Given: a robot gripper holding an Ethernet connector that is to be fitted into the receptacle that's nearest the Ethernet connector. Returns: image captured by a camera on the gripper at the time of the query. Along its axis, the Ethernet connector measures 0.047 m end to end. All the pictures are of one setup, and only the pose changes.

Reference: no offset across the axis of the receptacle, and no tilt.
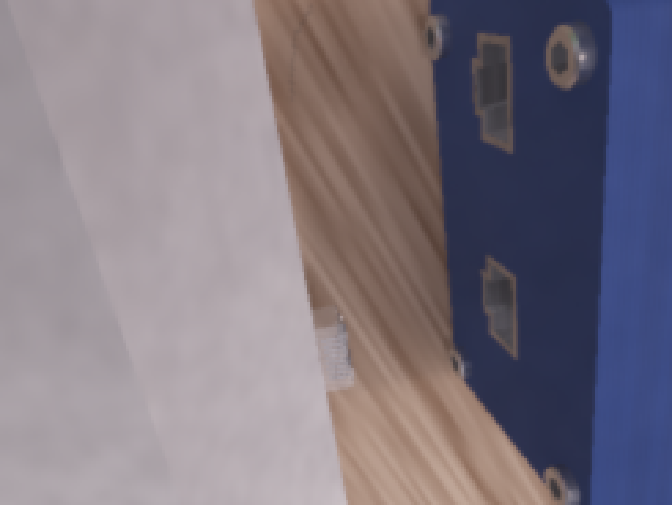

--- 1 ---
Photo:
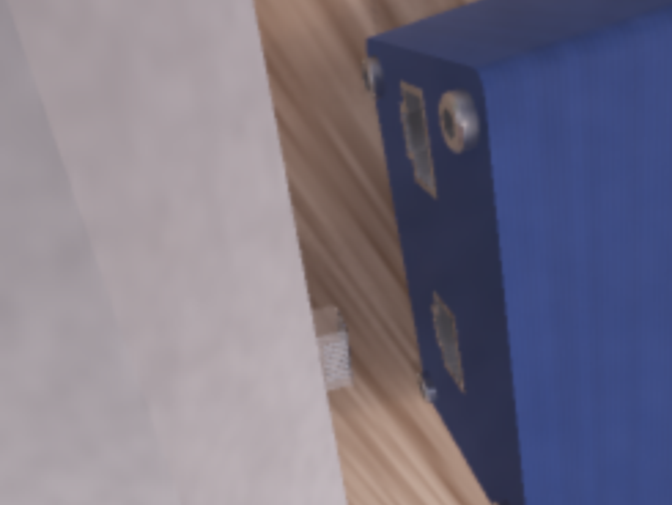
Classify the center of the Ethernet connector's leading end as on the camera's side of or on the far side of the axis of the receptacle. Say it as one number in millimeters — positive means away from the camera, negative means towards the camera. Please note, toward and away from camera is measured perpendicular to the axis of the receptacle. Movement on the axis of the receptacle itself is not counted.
-1.3
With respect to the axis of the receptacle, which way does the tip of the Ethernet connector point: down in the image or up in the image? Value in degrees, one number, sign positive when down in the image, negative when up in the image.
2
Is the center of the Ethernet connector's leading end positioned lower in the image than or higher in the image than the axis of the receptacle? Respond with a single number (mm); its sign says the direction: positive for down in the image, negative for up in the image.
-3.8
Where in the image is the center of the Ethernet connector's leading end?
(345, 345)
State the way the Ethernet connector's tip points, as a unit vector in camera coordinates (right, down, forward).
[0.97, -0.24, -0.09]

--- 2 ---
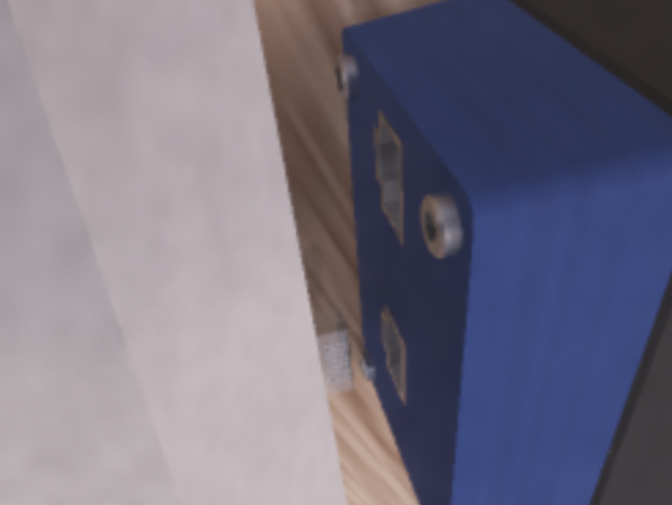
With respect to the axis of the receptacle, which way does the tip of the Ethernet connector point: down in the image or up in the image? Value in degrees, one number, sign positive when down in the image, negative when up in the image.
0
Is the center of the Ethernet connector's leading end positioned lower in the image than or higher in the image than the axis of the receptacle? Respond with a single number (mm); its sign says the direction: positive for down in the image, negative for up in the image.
-2.7
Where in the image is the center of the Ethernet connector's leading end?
(345, 348)
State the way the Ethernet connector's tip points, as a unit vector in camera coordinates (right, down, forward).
[0.97, -0.22, -0.06]

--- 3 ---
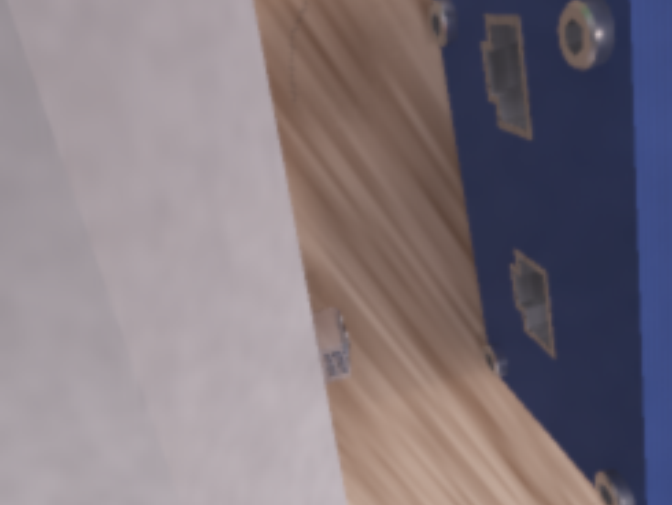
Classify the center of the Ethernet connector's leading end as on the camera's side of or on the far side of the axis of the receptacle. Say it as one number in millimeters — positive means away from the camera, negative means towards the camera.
4.2
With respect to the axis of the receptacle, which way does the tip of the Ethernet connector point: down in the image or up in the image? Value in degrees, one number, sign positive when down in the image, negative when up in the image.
3
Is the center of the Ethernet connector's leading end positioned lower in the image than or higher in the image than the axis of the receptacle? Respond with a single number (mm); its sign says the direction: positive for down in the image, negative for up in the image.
-2.8
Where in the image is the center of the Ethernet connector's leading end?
(344, 342)
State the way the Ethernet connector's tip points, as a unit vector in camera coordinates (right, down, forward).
[0.96, -0.25, -0.11]

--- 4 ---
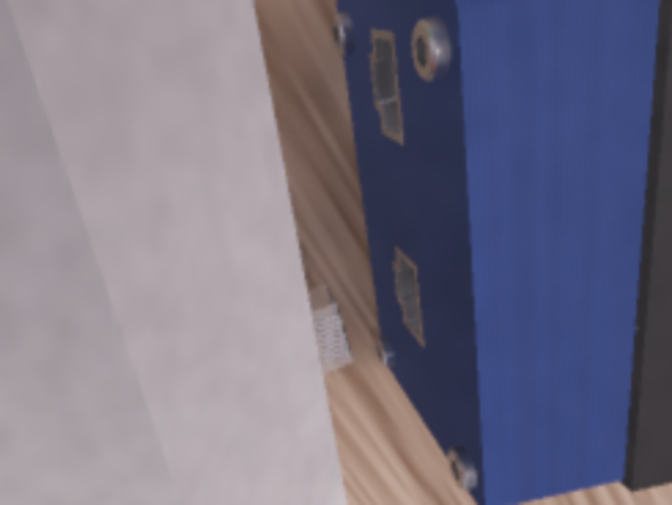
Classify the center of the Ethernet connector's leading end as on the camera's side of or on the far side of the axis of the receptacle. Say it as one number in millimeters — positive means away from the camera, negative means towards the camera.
-2.2
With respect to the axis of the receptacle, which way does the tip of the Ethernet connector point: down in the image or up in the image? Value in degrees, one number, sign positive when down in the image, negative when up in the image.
-7
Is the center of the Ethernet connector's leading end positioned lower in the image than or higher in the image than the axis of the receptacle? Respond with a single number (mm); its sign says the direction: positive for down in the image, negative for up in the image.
1.4
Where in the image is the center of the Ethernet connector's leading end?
(339, 322)
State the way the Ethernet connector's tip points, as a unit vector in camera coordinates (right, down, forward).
[0.93, -0.35, -0.10]

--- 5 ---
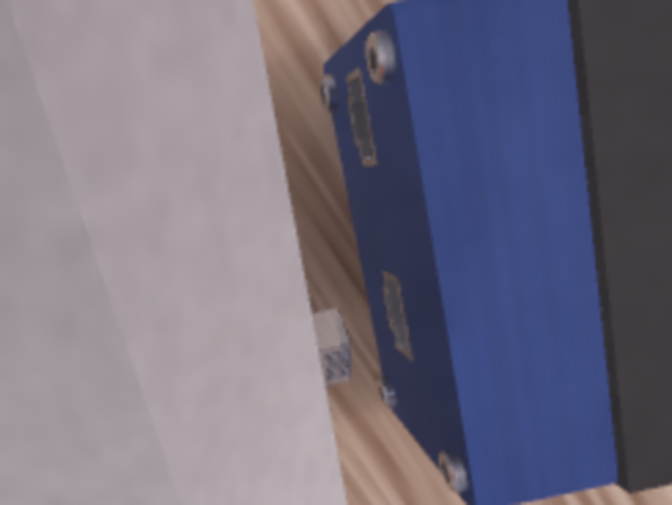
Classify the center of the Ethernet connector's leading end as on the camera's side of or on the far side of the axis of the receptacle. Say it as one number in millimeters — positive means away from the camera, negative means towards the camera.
-7.7
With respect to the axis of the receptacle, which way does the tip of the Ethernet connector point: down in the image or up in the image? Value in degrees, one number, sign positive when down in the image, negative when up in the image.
0
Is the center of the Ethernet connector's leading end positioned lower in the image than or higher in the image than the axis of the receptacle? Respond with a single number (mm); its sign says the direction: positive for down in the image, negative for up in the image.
2.8
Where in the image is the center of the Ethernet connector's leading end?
(345, 345)
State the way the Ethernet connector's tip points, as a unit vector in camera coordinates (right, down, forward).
[0.97, -0.24, -0.09]

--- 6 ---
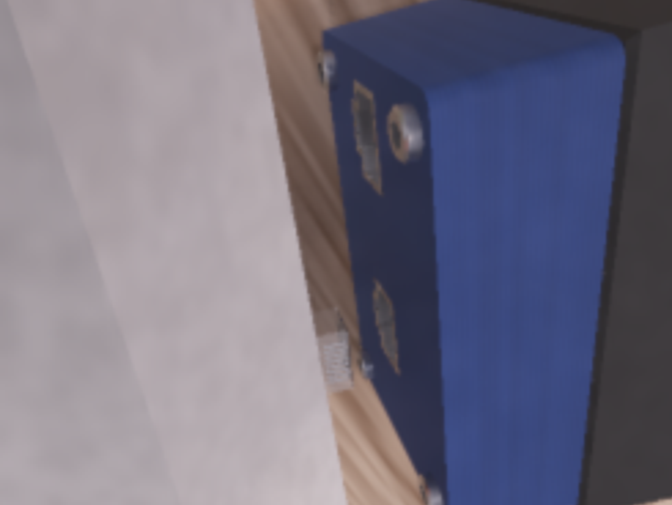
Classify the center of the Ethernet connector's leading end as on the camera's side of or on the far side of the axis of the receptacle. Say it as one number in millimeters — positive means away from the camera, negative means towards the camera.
-6.4
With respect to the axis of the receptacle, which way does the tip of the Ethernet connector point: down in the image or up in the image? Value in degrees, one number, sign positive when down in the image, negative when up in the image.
1
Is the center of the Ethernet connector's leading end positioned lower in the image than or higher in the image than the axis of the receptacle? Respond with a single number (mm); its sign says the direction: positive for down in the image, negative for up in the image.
1.8
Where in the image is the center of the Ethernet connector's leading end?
(345, 347)
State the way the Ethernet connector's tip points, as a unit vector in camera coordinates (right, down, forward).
[0.97, -0.22, -0.07]

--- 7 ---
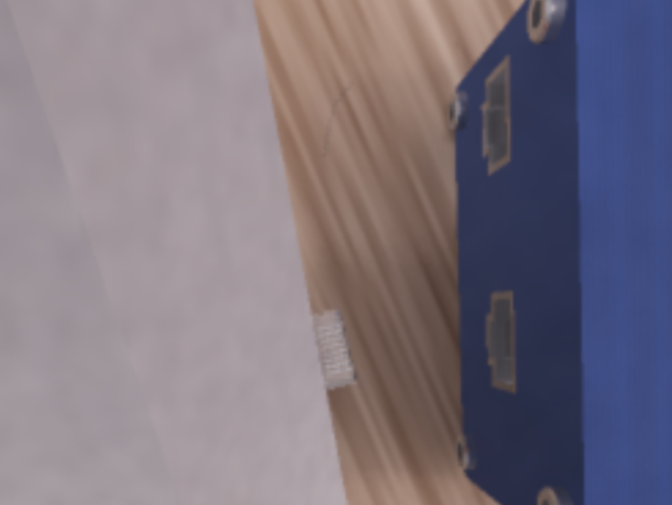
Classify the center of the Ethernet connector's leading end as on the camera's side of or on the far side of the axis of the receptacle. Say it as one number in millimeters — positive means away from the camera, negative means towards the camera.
4.7
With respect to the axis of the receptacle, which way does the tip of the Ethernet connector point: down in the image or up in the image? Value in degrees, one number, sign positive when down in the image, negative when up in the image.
-12
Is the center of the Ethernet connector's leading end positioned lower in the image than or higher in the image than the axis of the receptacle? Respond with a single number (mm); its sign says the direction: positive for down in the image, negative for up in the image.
-0.3
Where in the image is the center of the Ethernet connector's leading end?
(345, 345)
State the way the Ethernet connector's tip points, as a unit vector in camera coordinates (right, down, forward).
[0.97, -0.24, -0.09]
